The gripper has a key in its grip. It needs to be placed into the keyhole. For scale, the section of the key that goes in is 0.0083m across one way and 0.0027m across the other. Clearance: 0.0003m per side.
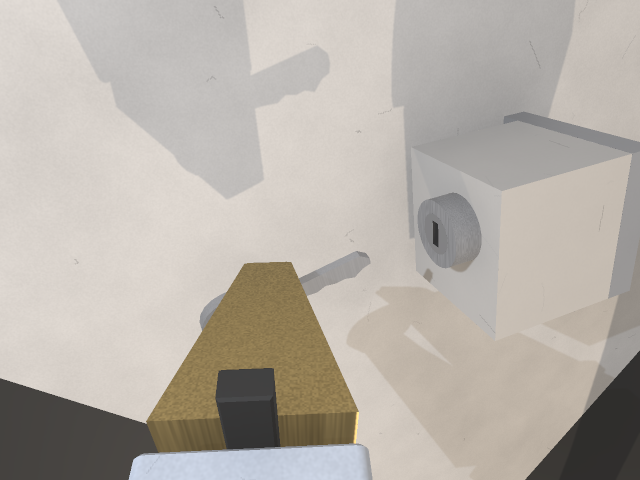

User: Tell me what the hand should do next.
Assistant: Tilt the key's back end 8.7 degrees toward the top of the picture and 7.2 degrees nearer to the camera, pivoting on its tip. Roll it 14.3 degrees anticlockwise, as seen from its back end. Shift the key 1.1 mm toward the top of the picture. Then slide it straight in.

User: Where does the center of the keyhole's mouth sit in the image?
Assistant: (435, 234)

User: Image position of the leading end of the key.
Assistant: (368, 258)

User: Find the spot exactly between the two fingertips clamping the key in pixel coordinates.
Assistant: (271, 298)

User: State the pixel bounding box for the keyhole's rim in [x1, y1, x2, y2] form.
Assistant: [432, 220, 438, 247]

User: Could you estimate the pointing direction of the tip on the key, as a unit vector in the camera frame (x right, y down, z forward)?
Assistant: [0.90, -0.42, 0.14]

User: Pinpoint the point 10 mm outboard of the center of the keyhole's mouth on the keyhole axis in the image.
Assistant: (409, 242)

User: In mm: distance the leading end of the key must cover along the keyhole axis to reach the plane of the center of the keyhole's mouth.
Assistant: 25.1 mm

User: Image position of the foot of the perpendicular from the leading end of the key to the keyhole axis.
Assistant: (367, 254)

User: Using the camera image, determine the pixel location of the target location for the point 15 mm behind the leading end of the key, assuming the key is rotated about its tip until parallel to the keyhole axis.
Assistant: (324, 271)

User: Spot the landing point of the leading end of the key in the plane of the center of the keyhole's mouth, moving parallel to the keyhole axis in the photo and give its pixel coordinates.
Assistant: (436, 237)
